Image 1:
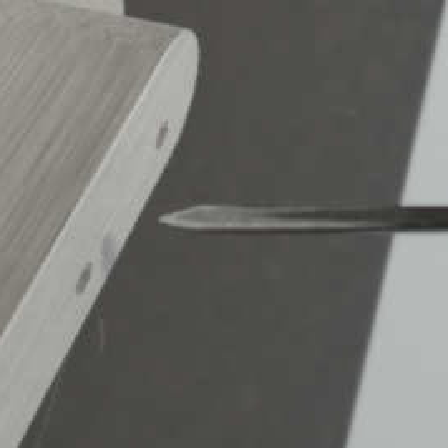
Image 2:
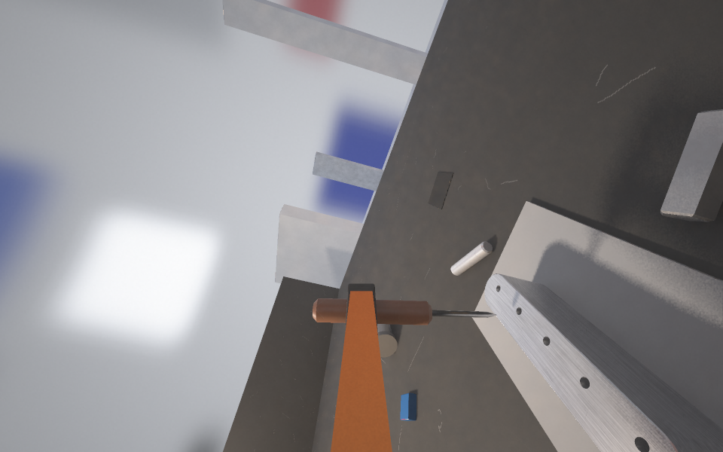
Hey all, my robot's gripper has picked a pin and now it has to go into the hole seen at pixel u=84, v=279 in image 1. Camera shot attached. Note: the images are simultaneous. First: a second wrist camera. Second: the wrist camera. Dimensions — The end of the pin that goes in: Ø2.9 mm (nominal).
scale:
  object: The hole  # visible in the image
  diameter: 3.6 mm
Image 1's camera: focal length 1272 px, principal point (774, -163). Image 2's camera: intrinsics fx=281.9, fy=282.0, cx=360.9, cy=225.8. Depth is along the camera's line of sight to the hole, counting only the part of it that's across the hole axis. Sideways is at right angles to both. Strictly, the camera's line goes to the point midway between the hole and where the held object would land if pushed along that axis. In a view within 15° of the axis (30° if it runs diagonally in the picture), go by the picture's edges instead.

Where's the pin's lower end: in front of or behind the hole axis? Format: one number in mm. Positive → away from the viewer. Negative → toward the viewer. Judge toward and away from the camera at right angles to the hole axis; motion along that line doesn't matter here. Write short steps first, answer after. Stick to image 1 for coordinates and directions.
Image 1: tip at (160, 219), hole at (84, 279)
Image 2: tip at (496, 314), hole at (519, 311)
Let g be the gap along the axis, d the offset away from image 1's camera, and s the offset downward in image 1
s ≈ -7.2 mm
In image 1 it looks 5.1 mm out along the axis: 0.96 g + 0.26 d + 0.01 s = 5.1
In image 2 it looks 4.2 mm across the axis (down is positive): -1.0 d - 0.08 s = 4.2
Solving: g = 6.4 mm, d = -3.6 mm
Answer: -3.6
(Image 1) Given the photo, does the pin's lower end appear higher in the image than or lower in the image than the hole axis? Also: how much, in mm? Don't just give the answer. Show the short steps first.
Tip at (160, 219), hole at (84, 279)
Gap along the axis ≈ 6.3 mm
Pushed straight in, it lands at (99, 208)
Its miss has a component of 74.0 px toward the top of the picture
Scale that way ≈ 10.28 px/mm
Offset = 74.0 / 10.28 = 7.2 mm
Answer: 7.2 mm higher
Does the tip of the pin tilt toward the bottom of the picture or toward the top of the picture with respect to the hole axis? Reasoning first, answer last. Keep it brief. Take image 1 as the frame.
Tip at (160, 219)
20 mm back along its center line: (348, 219)
If it were straight, that would be at (348, 254)
The difference has a component of 33.1 px toward the top of the picture
At about 9.89 px/mm, that's 33.1 / 9.89 = 3.3 mm
Its back end leans asin(3.3 / 20) = 9° that way, so its tip points toward the bottom of the picture
Answer: down
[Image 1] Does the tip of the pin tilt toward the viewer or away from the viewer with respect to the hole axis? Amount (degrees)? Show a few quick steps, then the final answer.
If it were straight, the pin would be seen about 77° from end-on
It's seen about 67° from end-on
Its back end leans 77 - 67 = 10° toward the viewer, so its tip points away from the viewer
Answer: 10° away
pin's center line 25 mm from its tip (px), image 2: (444, 313)
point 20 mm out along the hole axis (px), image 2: (479, 302)
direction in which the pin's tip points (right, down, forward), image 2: [1.00, 0.02, -0.01]
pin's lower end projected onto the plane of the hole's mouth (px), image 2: (508, 317)
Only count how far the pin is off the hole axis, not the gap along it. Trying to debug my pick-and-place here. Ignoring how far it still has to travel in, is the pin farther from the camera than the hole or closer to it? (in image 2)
Farther
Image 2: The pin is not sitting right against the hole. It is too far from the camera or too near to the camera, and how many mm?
Too far from the camera, by 7.0 mm.
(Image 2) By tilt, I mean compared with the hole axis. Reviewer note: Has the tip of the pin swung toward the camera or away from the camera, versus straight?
The tip has swung 9° toward the camera.
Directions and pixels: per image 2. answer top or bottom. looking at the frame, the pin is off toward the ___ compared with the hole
bottom
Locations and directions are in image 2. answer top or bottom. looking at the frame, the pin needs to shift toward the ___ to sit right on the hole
top
